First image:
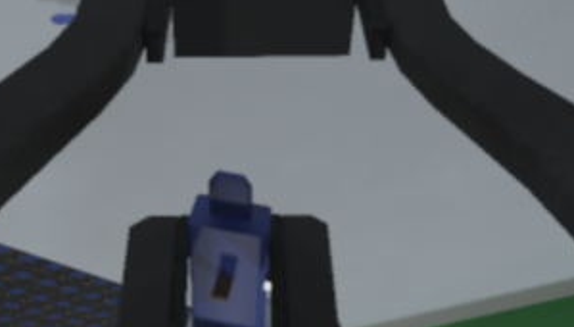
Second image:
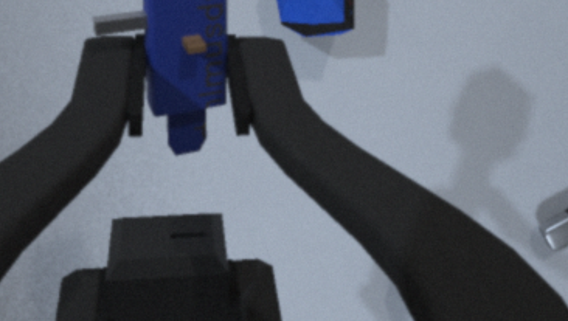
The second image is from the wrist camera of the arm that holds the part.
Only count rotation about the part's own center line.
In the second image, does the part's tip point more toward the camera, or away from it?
Away

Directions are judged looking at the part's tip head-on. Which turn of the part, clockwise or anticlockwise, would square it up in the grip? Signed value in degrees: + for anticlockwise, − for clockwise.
14
